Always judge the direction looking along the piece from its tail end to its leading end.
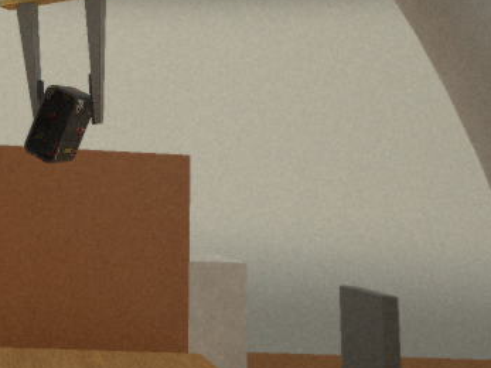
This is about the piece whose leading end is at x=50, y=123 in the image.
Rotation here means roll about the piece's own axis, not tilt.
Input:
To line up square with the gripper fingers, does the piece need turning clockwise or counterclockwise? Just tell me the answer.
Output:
Clockwise

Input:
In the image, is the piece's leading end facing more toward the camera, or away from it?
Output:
Toward
